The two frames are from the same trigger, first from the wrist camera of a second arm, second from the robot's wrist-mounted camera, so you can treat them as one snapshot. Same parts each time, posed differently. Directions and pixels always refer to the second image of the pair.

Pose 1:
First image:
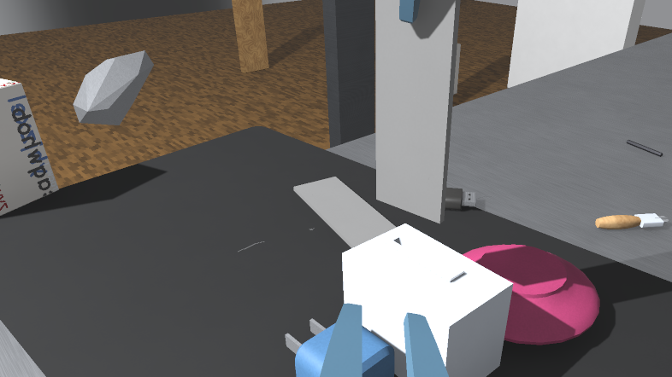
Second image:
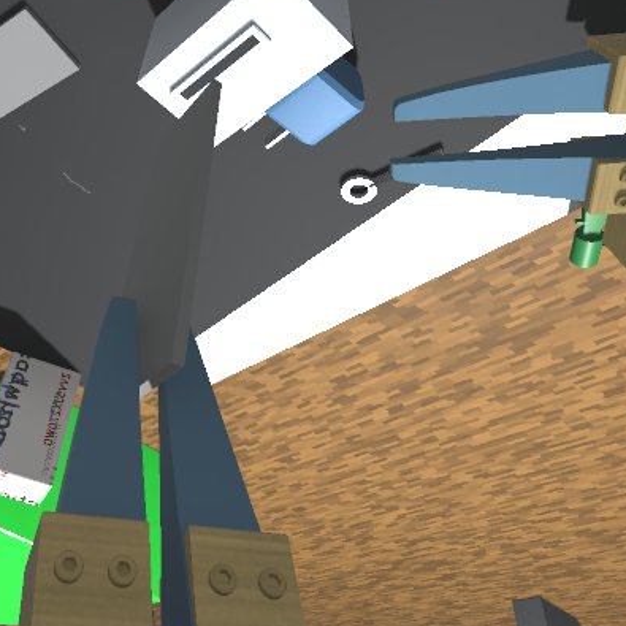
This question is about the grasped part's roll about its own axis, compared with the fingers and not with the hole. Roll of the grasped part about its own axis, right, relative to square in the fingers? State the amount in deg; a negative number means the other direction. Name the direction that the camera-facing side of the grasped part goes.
17
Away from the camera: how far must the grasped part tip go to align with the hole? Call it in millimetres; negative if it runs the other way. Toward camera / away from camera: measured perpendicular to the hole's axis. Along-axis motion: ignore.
-7.6
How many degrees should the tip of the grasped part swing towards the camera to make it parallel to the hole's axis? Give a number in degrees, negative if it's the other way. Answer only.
0
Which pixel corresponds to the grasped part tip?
(188,114)
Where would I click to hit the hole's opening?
(218,68)
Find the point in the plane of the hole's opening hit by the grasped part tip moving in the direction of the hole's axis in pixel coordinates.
(193,85)

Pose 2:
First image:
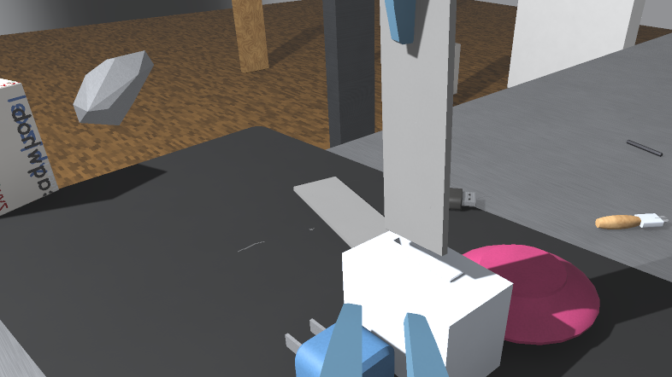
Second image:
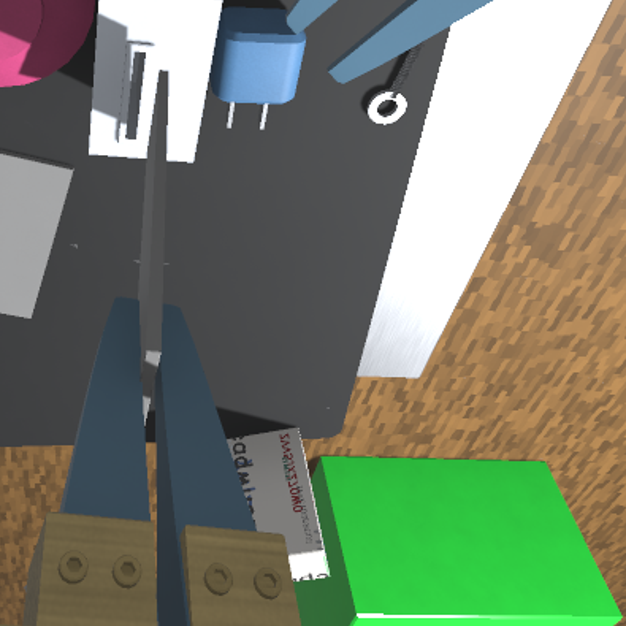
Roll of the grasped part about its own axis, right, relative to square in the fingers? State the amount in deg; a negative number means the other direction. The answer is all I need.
-8
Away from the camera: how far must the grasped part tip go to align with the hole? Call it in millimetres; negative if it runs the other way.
0.5
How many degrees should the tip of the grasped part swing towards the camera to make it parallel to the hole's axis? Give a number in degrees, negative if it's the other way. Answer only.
-5
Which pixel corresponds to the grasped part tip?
(157,113)
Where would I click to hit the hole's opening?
(135,97)
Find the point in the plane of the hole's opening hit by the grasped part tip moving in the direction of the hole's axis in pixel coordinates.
(156,95)

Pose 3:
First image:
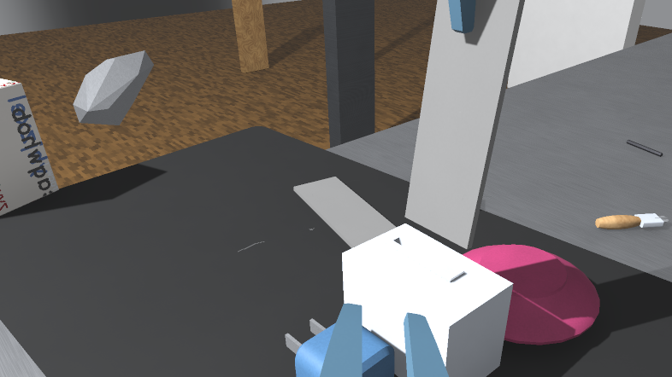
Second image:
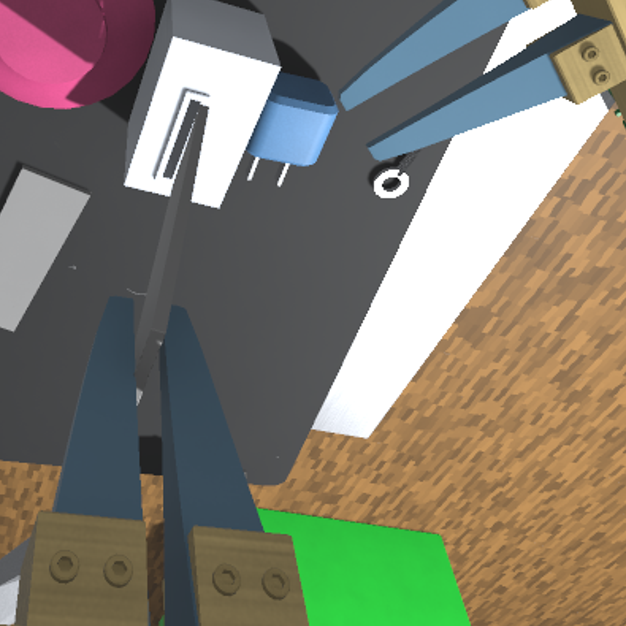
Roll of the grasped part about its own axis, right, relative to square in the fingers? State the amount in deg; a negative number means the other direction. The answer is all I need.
0
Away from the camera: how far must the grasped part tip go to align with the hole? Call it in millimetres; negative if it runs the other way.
6.2
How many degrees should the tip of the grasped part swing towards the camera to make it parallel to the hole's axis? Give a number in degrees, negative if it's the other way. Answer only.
3
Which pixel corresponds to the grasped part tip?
(190,147)
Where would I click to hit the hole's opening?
(181,140)
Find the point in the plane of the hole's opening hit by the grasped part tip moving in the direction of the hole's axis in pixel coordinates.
(188,124)

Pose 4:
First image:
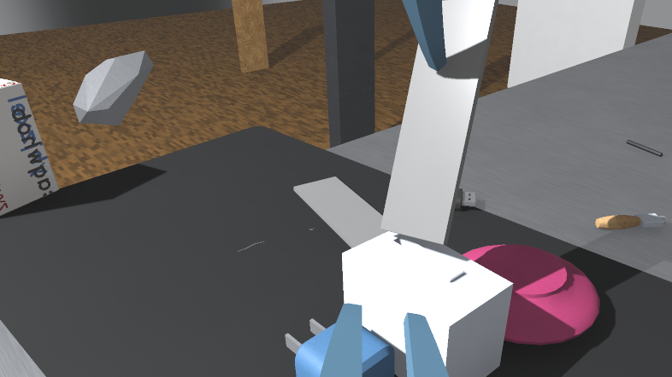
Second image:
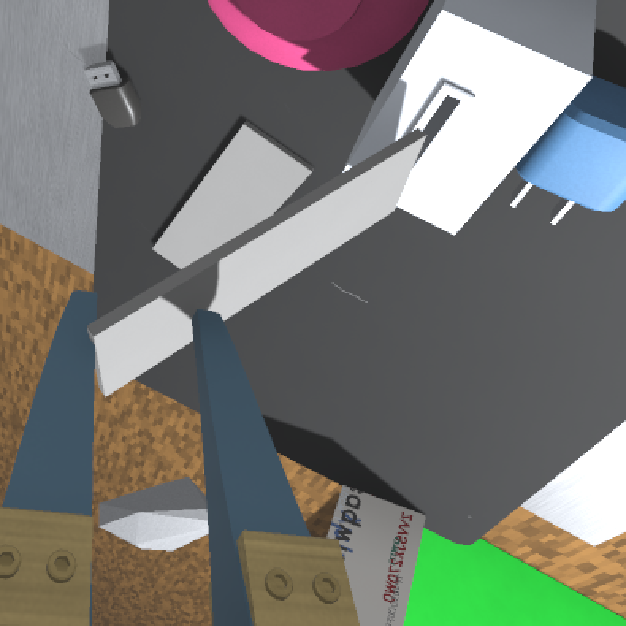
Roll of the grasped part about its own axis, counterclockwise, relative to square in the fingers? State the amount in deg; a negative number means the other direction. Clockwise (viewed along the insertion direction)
26
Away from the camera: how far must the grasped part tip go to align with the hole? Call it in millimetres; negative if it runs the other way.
-6.6
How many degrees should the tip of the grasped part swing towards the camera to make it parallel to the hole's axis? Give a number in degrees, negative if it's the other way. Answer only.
-7
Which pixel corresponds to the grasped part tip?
(405,171)
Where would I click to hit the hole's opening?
(422,142)
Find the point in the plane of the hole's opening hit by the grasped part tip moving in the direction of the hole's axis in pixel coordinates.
(410,160)
